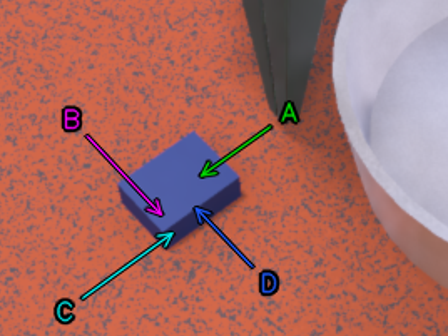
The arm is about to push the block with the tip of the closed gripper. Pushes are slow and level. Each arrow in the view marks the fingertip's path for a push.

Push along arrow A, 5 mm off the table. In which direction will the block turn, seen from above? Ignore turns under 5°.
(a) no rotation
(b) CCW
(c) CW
a
